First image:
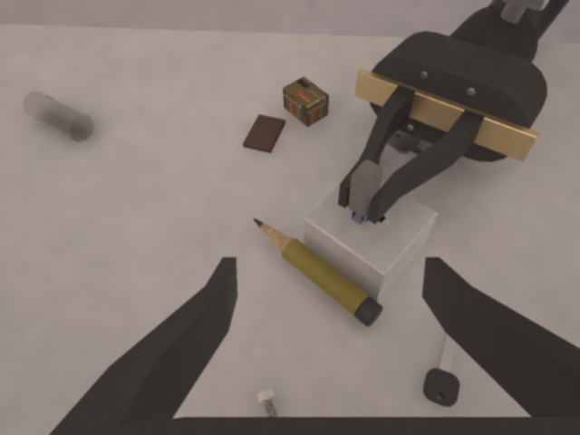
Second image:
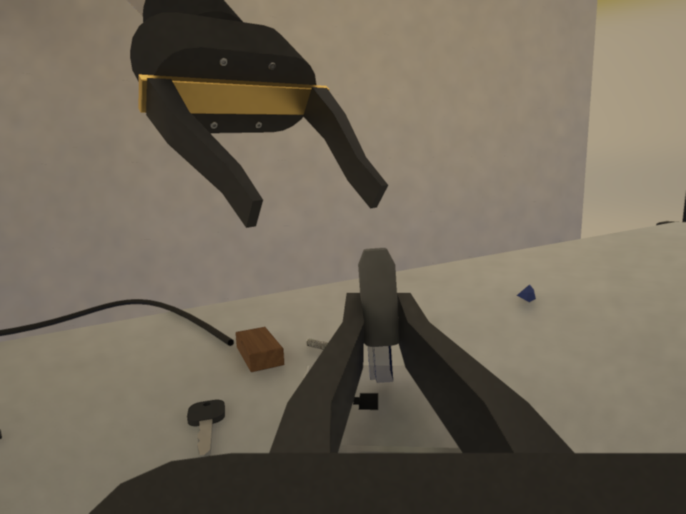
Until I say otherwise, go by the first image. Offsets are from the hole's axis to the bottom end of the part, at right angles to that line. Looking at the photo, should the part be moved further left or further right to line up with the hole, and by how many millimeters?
Further right, 9.7 mm
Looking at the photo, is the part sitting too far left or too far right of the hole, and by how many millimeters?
Too far left, 9.7 mm
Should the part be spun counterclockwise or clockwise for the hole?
Clockwise
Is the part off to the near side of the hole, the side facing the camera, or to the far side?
near
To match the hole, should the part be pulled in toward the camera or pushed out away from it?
Pushed out
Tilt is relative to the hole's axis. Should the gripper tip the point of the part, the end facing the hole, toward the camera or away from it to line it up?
Toward the camera
